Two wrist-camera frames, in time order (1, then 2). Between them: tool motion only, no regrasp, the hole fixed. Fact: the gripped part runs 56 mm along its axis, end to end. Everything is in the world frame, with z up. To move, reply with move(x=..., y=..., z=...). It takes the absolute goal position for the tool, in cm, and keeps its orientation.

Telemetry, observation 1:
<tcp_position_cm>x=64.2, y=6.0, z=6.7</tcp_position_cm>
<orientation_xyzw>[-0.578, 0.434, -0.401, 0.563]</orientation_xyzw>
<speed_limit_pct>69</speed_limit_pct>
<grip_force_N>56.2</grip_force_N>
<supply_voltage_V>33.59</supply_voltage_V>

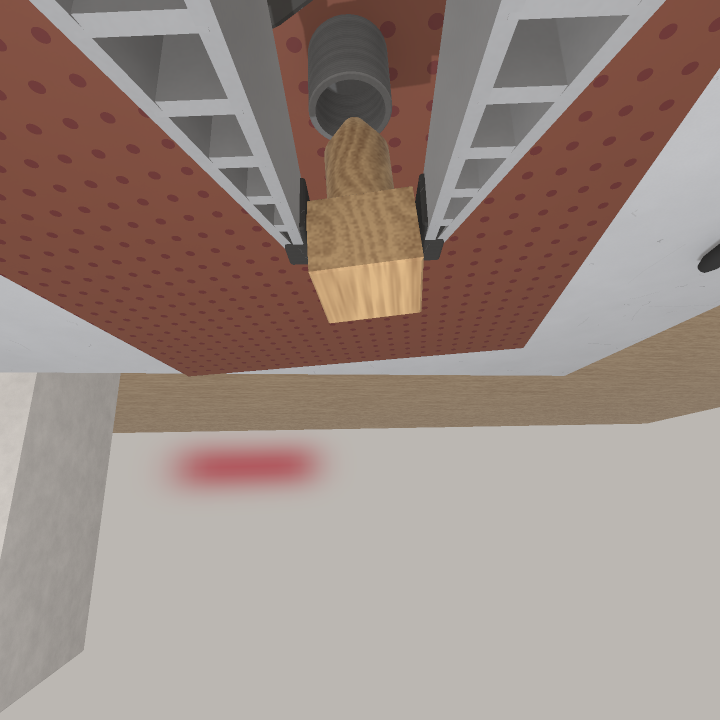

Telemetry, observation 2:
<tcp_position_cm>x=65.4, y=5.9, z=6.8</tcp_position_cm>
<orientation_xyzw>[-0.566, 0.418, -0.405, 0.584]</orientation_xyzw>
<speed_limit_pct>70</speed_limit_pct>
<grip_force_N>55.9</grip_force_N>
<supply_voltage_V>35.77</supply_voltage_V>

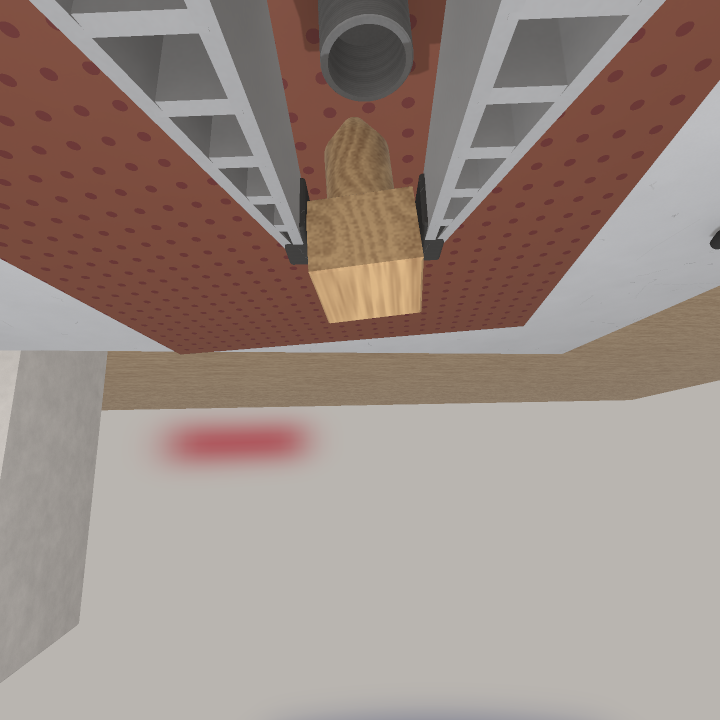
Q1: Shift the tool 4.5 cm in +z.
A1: move(x=65.4, y=5.9, z=11.3)
